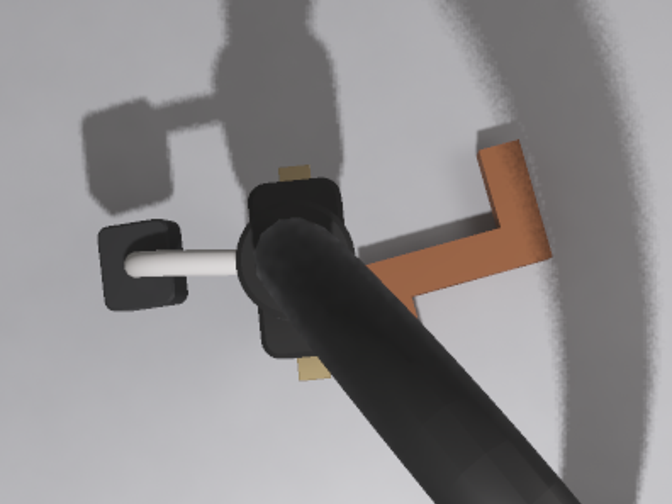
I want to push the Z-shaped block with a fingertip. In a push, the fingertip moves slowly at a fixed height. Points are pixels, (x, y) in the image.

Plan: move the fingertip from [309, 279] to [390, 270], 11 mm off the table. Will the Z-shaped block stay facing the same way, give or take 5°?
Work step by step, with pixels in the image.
In the image, it goes mostly right.
The center of mass is at [455, 263].
The push's line passes through the center of mass.
Pushing right, through the center of mass, slides it with almost no turn.
Answer: Yes.
